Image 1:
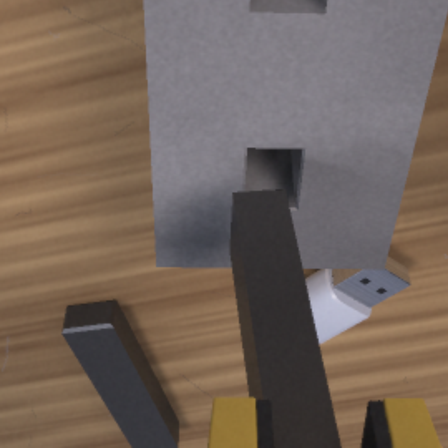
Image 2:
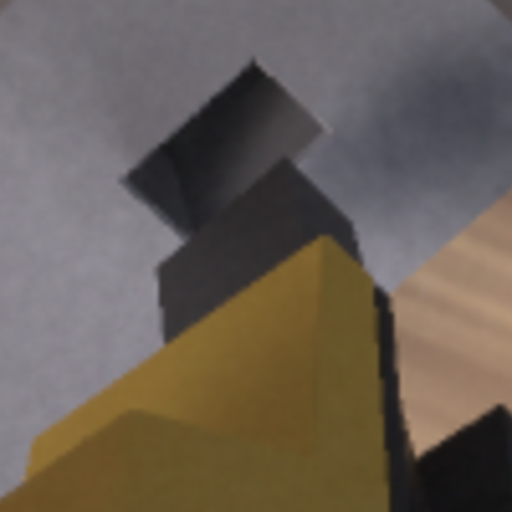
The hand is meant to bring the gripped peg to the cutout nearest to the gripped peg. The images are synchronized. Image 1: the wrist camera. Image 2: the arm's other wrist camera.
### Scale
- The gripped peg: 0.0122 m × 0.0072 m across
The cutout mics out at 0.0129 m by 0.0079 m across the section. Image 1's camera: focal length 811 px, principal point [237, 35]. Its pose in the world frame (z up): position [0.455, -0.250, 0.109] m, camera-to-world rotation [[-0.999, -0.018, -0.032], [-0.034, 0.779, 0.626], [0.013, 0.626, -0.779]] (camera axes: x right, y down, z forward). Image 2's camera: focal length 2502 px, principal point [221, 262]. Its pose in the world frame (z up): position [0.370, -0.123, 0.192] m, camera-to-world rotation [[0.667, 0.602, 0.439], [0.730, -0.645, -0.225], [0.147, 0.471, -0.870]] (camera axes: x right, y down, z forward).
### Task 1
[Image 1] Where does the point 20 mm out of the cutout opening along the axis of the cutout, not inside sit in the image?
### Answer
[279, 300]
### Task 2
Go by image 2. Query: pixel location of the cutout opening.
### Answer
[226, 156]
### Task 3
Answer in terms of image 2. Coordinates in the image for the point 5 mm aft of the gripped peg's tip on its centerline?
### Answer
[258, 271]
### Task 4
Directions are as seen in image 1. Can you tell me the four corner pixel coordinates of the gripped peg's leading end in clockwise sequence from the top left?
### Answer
[237, 192], [279, 189], [274, 240], [234, 243]
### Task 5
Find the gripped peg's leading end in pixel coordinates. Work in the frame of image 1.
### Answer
[256, 217]
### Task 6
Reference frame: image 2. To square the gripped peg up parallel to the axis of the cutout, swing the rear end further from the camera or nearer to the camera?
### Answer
further
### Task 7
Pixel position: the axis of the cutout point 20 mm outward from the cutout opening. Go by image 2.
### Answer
[271, 288]
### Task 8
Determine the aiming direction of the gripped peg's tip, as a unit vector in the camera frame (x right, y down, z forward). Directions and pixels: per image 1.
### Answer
[-0.12, -0.61, 0.78]
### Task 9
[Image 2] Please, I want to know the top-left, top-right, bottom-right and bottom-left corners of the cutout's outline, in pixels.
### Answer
[125, 181], [255, 63], [327, 132], [197, 246]
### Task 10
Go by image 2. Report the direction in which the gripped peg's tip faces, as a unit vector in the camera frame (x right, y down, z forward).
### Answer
[-0.06, -0.42, 0.91]
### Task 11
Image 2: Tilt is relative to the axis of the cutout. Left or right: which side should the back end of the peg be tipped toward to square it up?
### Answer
Right
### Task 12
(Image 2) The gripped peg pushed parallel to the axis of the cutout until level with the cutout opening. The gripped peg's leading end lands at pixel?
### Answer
[236, 191]
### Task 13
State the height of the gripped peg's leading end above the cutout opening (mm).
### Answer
8 mm
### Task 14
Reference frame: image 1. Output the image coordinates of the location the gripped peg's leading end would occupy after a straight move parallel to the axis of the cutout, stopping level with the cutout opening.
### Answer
[254, 173]
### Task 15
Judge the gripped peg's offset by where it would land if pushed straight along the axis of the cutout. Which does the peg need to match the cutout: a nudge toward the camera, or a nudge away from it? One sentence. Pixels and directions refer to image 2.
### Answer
It needs a nudge toward the camera.
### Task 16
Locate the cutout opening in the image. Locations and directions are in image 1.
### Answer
[272, 180]
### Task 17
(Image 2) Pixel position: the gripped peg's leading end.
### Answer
[253, 241]
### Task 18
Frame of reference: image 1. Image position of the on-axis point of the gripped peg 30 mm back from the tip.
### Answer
[293, 432]
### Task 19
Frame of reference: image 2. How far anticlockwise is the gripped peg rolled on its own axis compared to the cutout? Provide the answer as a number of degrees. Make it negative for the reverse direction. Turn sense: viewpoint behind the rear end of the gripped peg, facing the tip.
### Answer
0
